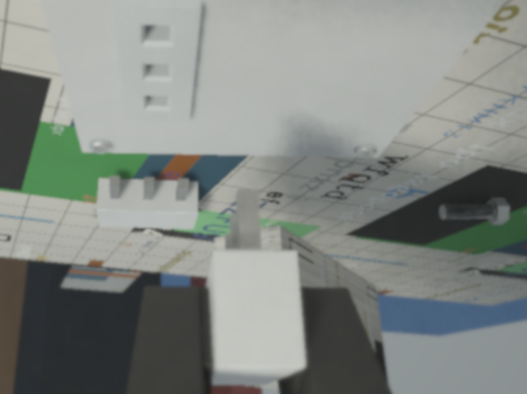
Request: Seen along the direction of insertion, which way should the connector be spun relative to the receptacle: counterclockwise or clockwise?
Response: It should be spun clockwise.

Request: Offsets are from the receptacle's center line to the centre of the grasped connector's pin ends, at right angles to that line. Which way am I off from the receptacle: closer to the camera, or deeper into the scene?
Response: Deeper into the scene.

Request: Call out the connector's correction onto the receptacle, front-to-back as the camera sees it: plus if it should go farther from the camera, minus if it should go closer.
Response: -5 mm

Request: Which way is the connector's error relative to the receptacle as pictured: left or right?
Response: Right

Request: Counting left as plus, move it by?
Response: 16 mm

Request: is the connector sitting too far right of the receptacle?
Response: yes
